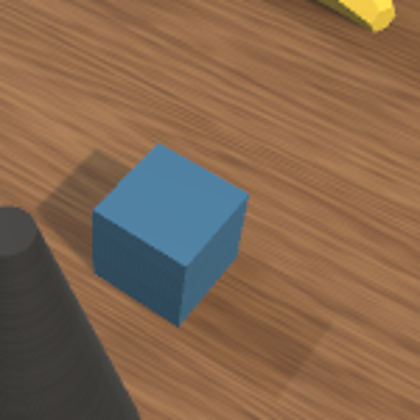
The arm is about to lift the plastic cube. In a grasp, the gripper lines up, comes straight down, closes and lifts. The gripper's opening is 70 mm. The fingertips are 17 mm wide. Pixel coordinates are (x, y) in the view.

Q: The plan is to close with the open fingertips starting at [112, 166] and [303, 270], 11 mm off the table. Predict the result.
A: It's held firmly, and lifts cleanly.
